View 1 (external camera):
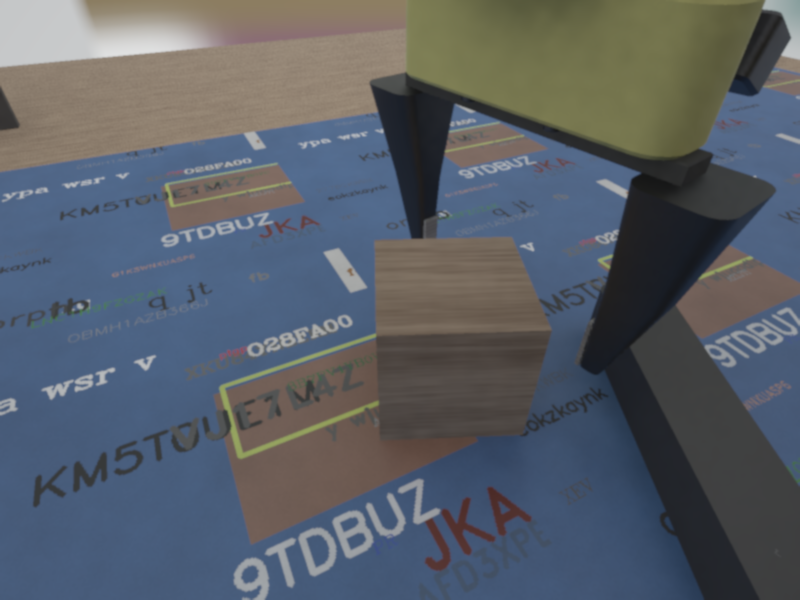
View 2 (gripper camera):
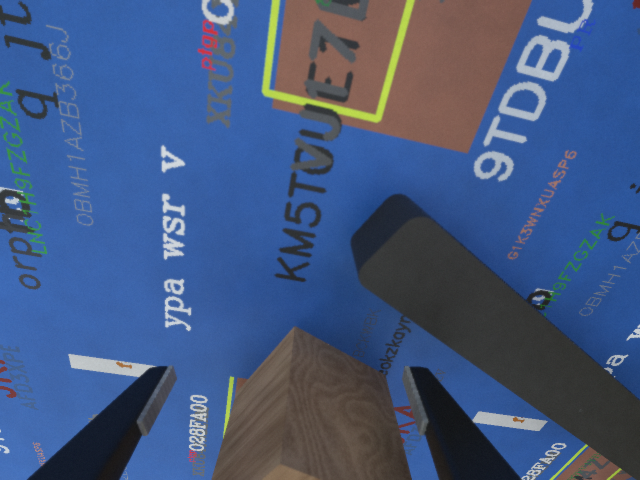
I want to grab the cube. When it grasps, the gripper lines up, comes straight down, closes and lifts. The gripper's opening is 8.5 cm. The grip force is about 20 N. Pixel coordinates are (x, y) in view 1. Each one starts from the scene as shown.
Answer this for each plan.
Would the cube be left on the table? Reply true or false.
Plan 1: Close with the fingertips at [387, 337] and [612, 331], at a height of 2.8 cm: true
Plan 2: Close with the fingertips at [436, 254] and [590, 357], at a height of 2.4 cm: true
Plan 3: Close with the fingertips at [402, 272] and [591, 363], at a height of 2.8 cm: true
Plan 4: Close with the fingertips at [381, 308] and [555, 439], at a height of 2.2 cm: true
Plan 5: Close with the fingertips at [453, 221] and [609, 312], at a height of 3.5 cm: true
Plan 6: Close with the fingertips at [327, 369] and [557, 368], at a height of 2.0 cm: false
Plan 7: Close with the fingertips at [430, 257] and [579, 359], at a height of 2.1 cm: true
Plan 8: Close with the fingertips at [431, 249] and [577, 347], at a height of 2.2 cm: true
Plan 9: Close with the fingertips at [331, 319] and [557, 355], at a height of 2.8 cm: false
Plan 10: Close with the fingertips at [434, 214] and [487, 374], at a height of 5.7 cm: true
